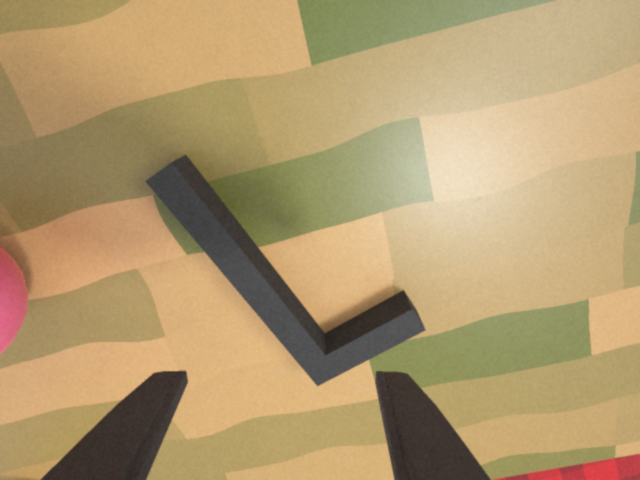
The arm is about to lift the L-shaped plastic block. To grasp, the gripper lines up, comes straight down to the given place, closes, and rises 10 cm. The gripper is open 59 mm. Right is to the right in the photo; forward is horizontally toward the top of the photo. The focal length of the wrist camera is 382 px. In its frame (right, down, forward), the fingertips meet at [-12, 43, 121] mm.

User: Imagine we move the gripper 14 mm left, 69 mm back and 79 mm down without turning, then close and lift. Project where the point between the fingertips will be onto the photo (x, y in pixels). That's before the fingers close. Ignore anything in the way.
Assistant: [273, 375]

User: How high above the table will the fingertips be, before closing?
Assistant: 8 mm

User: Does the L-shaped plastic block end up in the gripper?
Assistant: No.

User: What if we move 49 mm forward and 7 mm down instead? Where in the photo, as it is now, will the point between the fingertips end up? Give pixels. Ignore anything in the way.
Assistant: [277, 222]

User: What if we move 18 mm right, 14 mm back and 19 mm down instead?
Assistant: [335, 367]

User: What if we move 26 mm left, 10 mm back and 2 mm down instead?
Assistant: [204, 397]

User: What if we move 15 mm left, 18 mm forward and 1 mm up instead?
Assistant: [227, 330]

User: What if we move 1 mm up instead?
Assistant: [281, 377]

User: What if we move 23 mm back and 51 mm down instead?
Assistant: [292, 338]
